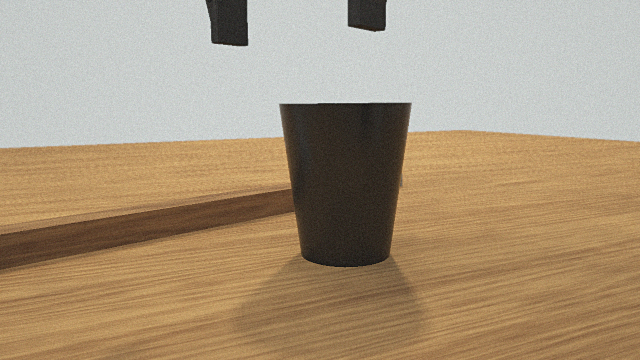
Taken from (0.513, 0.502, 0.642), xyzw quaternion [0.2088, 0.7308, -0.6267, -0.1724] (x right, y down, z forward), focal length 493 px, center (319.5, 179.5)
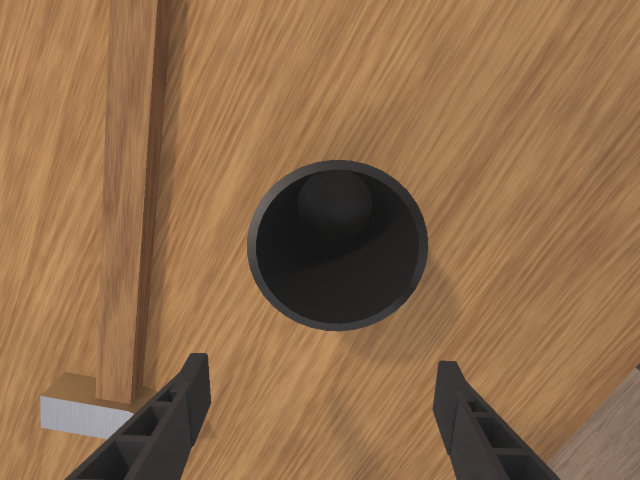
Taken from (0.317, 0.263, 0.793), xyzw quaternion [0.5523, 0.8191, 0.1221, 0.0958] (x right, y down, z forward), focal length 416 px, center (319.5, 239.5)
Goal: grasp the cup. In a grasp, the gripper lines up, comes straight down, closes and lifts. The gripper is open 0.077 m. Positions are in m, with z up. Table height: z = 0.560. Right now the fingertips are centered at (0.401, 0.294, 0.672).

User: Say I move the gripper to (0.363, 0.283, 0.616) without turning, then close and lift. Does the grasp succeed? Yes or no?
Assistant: Yes

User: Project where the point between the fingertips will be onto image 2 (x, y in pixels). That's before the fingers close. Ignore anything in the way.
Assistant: (333, 225)

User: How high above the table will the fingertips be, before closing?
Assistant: 0.056 m
